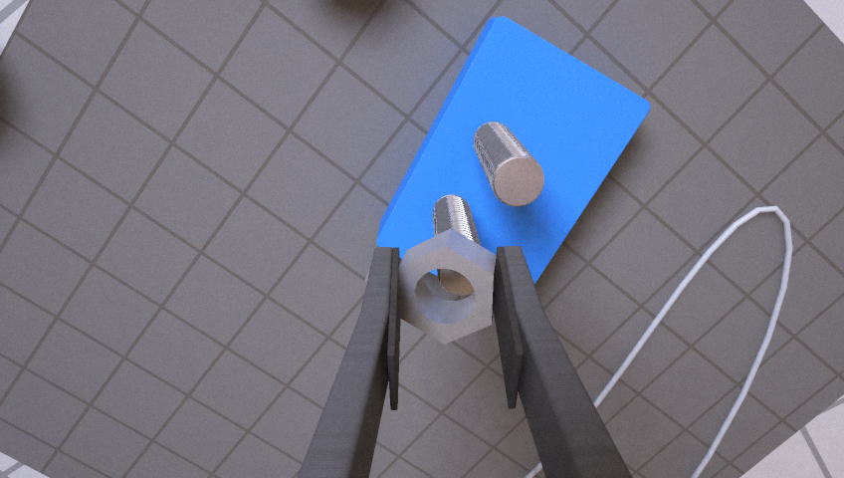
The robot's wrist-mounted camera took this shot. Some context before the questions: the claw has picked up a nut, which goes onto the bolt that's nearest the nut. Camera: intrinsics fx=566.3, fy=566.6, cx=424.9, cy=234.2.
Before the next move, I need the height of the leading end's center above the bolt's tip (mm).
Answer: 11.2
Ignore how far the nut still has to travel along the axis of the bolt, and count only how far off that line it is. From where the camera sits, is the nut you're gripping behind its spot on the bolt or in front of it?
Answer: In front
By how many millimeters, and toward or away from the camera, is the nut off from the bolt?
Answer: 5.5 mm toward the camera.
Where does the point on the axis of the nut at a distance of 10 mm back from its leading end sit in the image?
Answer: (446, 290)
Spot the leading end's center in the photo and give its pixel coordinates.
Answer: (451, 275)
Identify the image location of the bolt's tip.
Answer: (462, 274)
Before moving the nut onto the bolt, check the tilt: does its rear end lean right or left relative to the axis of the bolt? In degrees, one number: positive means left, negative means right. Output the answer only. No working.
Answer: 10
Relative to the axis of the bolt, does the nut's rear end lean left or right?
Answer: left
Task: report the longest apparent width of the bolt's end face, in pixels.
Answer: 46
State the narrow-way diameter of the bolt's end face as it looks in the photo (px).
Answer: 42
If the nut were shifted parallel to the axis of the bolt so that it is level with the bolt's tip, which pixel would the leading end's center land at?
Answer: (449, 260)
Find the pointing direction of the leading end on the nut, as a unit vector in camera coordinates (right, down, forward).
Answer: [0.17, -0.35, 0.92]
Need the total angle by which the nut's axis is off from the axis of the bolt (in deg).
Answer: 11
